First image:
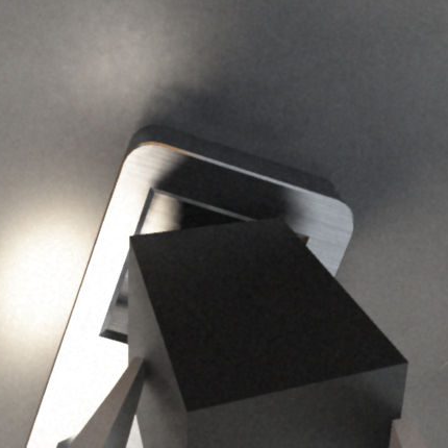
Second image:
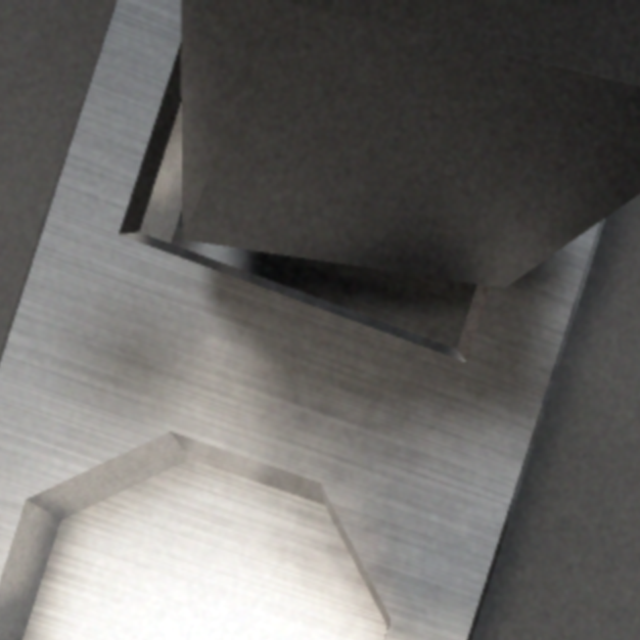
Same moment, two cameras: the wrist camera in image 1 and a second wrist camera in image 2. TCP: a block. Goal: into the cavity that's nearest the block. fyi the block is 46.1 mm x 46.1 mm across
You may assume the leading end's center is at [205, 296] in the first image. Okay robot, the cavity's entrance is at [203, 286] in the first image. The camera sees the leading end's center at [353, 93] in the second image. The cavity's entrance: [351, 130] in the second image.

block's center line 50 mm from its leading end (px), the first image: [269, 429]
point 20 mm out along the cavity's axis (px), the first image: [204, 325]
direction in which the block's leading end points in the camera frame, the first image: [-0.32, -0.23, 0.92]
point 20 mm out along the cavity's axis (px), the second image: [349, 53]
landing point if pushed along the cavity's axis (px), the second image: [353, 121]
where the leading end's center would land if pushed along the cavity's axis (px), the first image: [204, 282]
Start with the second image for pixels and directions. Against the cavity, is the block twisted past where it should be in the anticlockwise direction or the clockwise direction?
anticlockwise
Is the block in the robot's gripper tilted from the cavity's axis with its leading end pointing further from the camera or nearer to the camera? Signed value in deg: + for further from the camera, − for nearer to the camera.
4
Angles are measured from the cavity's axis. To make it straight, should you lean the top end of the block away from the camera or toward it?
away
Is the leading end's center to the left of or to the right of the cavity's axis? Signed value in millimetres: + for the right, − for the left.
0.4
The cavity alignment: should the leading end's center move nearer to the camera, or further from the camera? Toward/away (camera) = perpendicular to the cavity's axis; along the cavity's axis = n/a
nearer
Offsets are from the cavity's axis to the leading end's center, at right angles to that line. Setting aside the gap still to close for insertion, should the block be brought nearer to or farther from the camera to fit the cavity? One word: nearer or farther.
nearer
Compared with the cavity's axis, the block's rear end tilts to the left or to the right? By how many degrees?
right, 15°
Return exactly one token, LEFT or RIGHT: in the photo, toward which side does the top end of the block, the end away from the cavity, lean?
RIGHT
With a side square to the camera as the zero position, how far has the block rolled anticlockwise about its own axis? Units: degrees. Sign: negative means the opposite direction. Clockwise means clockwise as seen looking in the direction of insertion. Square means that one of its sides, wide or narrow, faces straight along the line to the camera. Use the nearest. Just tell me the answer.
30
